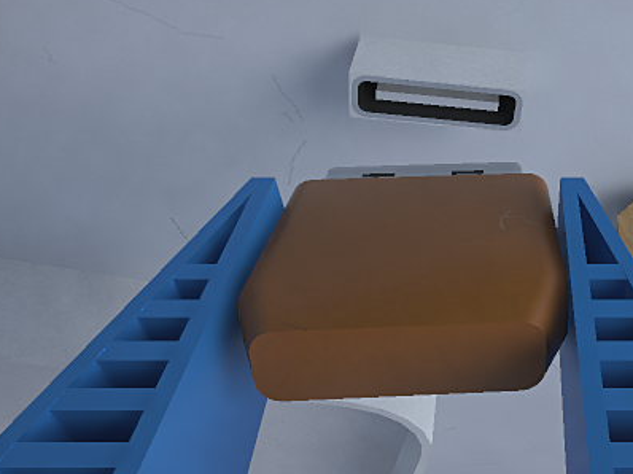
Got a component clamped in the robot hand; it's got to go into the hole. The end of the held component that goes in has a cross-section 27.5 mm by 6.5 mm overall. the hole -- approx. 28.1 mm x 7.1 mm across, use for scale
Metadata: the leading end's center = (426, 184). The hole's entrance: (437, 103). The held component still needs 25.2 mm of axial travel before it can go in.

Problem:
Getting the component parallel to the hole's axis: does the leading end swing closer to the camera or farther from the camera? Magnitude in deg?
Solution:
17° closer
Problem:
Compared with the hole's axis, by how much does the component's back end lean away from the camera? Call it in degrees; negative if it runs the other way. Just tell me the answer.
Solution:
-17
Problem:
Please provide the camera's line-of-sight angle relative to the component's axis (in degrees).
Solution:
30
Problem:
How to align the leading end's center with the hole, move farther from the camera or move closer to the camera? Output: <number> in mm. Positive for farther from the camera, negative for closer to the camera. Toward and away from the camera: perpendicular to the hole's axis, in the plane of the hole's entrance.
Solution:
6
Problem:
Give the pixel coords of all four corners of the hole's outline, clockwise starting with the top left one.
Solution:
(357, 80), (517, 96), (512, 126), (358, 111)
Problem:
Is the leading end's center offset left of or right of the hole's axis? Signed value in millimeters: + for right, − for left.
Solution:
0
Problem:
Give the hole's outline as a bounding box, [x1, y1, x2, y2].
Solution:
[357, 80, 517, 126]
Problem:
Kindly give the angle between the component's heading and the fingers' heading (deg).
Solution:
18
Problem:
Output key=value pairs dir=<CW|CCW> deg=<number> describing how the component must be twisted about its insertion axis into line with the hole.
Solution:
dir=CW deg=7
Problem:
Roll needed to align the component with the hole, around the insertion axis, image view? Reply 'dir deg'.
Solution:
cw 7
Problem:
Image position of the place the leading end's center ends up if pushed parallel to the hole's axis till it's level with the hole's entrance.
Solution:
(440, 78)
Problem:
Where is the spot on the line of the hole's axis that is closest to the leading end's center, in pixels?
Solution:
(421, 211)
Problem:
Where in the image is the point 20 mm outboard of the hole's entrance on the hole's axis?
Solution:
(425, 185)
